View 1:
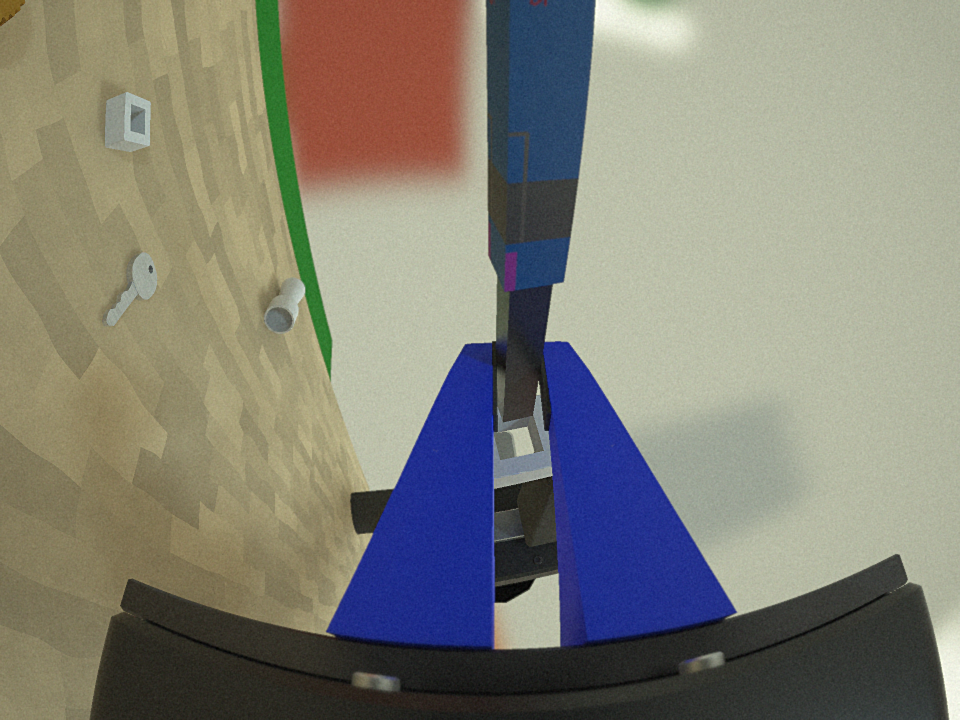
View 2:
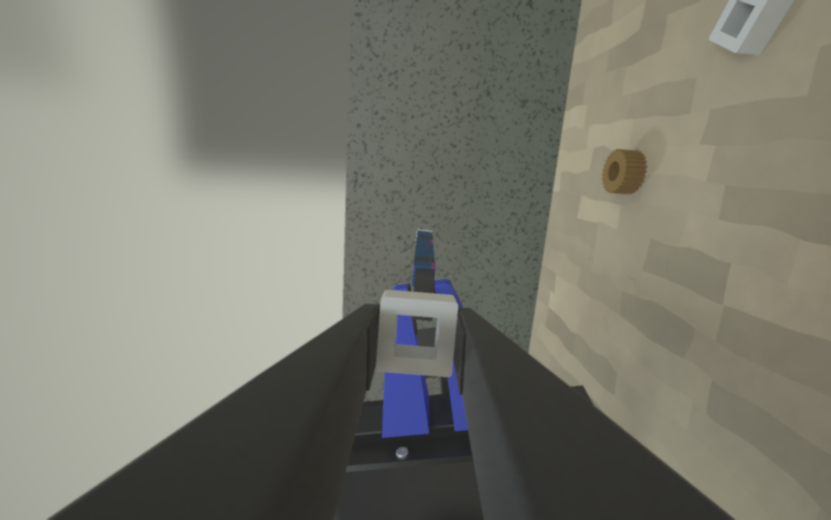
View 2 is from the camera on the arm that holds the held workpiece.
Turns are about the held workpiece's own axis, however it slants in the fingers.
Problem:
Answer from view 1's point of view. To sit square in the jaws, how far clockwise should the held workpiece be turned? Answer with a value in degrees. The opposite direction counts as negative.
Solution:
2
